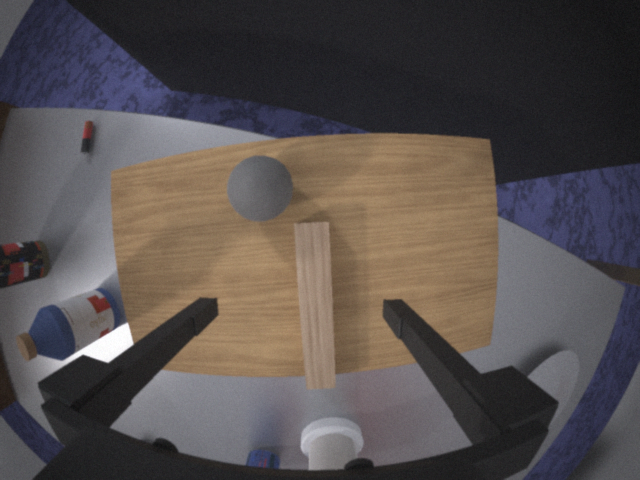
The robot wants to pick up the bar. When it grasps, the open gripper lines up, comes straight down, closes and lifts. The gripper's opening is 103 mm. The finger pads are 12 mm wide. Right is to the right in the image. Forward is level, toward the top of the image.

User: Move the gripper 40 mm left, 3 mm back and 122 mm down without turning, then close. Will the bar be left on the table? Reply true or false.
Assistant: true

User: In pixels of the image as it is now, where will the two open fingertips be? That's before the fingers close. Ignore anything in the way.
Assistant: [224, 272] and [317, 274]
